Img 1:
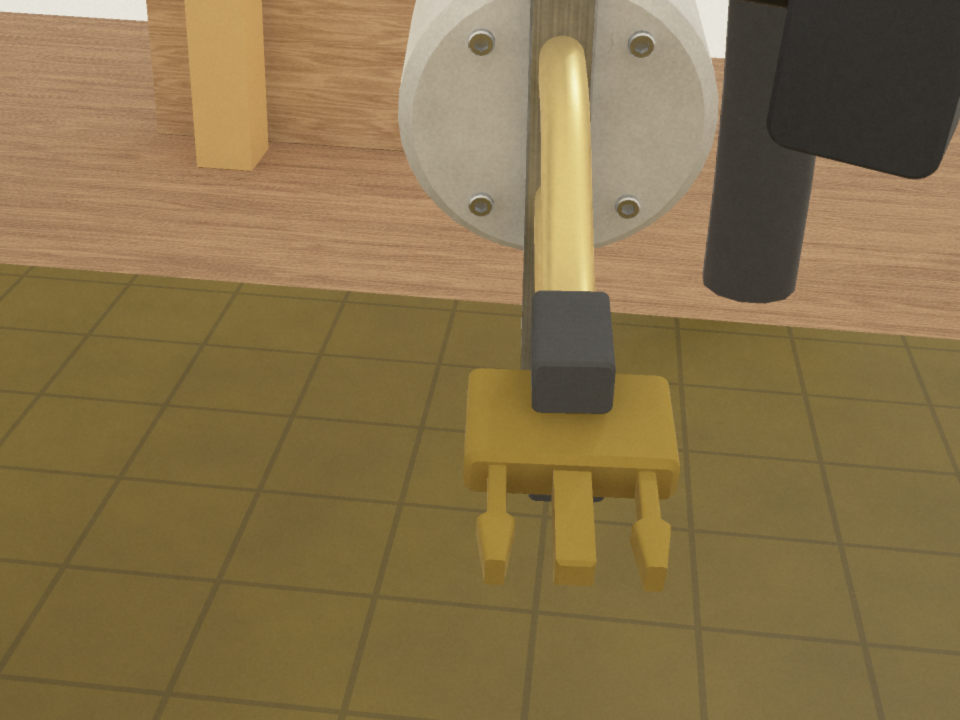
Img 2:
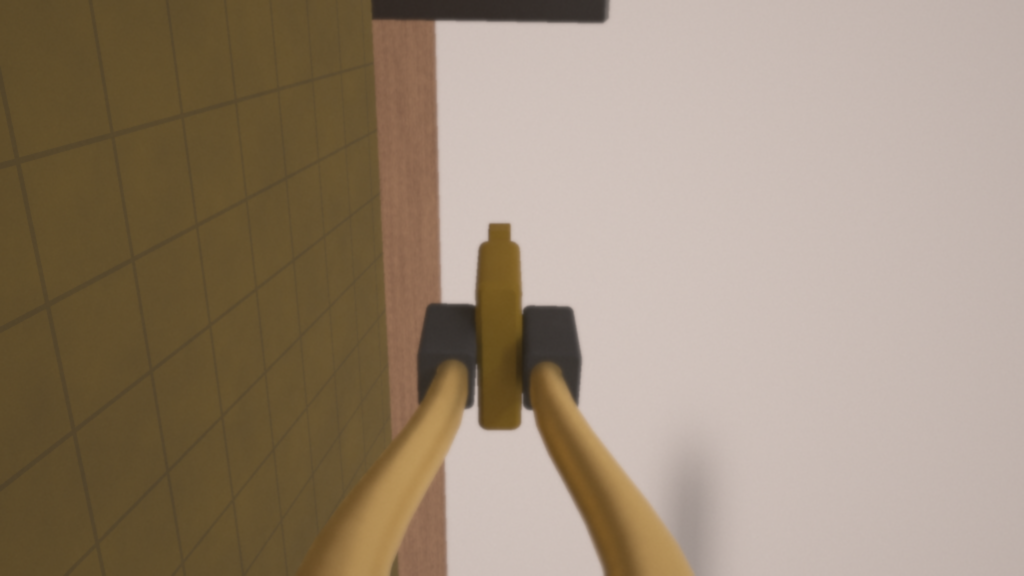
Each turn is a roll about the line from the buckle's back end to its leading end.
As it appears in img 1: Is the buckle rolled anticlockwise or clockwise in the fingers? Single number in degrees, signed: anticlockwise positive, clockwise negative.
-2
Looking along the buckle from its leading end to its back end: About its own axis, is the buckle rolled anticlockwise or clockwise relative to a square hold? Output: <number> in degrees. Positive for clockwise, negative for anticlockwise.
2
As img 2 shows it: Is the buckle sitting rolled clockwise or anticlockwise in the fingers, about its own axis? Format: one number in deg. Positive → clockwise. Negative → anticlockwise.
-2
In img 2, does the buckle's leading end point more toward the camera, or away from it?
away
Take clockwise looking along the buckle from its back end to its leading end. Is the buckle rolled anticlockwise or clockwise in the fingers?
anticlockwise
